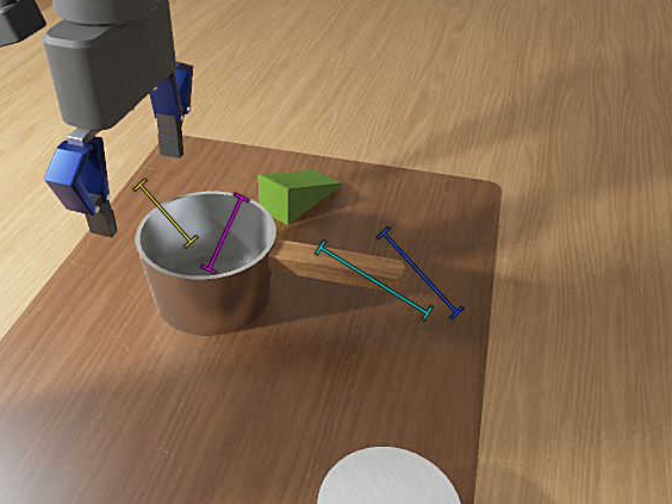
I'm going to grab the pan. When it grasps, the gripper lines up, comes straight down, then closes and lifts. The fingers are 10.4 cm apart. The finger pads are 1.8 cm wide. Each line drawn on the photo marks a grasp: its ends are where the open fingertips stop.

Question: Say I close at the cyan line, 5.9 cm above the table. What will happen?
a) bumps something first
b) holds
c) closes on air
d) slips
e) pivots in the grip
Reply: a
